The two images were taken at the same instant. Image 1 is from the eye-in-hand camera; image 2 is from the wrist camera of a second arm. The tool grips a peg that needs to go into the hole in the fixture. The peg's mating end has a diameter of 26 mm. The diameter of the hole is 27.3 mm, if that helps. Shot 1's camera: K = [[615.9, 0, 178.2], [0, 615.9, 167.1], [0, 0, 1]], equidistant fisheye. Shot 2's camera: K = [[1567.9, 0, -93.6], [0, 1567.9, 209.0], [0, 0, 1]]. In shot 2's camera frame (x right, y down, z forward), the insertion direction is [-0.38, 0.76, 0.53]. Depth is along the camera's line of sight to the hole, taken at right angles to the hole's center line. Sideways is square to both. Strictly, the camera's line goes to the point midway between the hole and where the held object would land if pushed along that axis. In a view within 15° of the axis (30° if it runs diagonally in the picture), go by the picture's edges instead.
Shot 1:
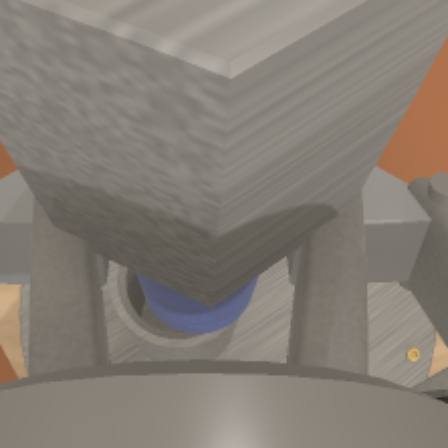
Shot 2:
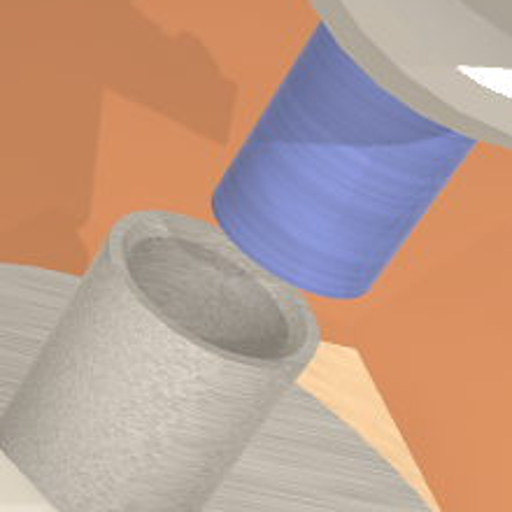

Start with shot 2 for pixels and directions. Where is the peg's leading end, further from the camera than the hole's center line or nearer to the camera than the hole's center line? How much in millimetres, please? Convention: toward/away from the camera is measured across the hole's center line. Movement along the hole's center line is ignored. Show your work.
Shot 2: leading end at [291, 237], hole at [214, 286]
Shot 1: leading end at [198, 278], hole at [178, 279]
Let g be the gap along the axis, d the offset away from shot 2's camera, and s the offset to the right in shot 2
s ≈ 5.4 mm
In shot 2 it looks 11.8 mm out along the axis: 0.88 g + 0.48 d - 0.01 s = 11.8
In shot 1 it looks -0.4 mm out along the axis: 0.26 g + 0.95 d - 0.17 s = -0.4
Solving: g = 15.5 mm, d = -3.7 mm
Answer: 3.7 mm nearer
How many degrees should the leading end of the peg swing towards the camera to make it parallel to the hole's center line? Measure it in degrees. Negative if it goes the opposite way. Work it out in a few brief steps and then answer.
If it were straight, the peg would be seen about 64° from end-on
It's seen about 64° from end-on
Its back end leans 64 - 64 = 0°
Answer: 0
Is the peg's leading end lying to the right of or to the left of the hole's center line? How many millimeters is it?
5.4 mm right
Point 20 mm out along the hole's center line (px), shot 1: [175, 256]
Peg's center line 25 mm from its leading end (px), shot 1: [198, 245]
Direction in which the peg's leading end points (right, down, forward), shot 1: [0.03, 0.42, 0.91]
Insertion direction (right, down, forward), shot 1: [0.03, 0.42, 0.91]
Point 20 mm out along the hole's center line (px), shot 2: [281, 184]
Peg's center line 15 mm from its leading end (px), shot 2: [346, 156]
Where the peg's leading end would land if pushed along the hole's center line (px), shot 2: [238, 315]
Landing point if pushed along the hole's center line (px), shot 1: [198, 293]
